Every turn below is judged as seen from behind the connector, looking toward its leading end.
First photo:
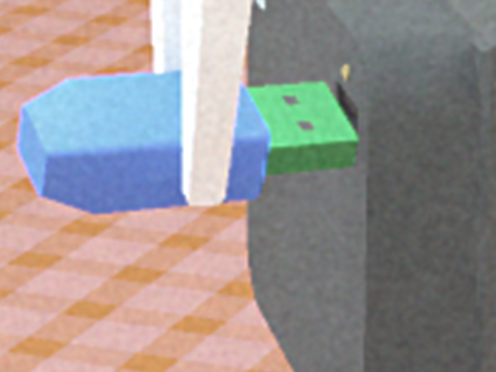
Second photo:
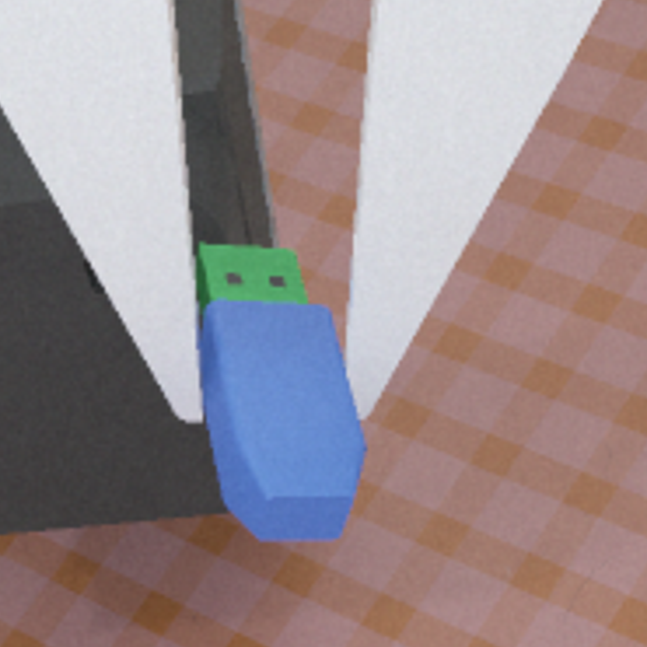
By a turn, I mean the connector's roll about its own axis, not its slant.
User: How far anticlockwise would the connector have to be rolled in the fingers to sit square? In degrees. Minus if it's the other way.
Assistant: +12.1
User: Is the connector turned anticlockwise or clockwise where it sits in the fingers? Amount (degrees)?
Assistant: Clockwise, 12.1°
